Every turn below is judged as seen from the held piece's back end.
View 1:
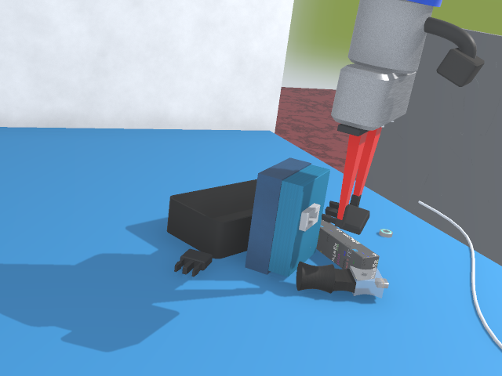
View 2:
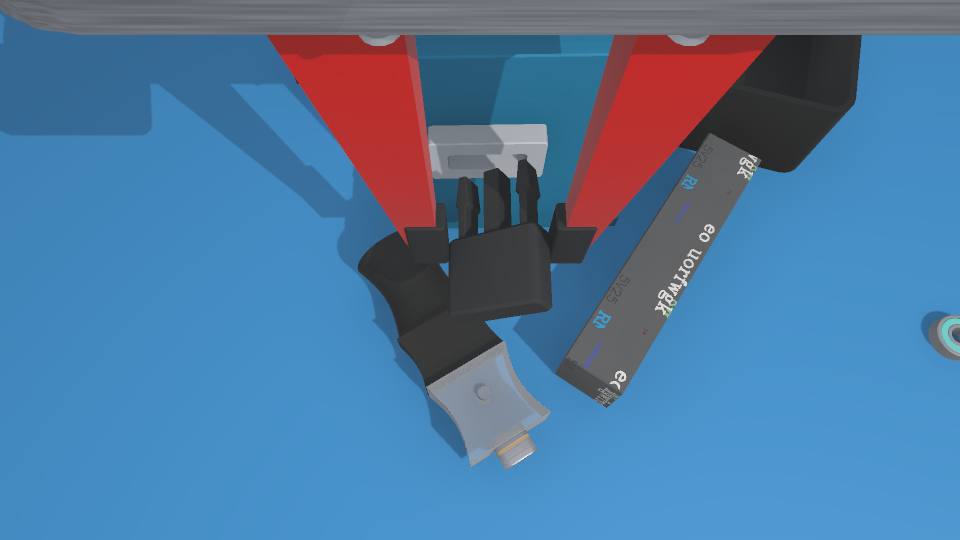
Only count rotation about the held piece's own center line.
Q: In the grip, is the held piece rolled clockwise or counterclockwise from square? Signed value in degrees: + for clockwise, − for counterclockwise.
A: -30

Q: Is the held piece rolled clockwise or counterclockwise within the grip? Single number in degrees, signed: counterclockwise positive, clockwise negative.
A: 30
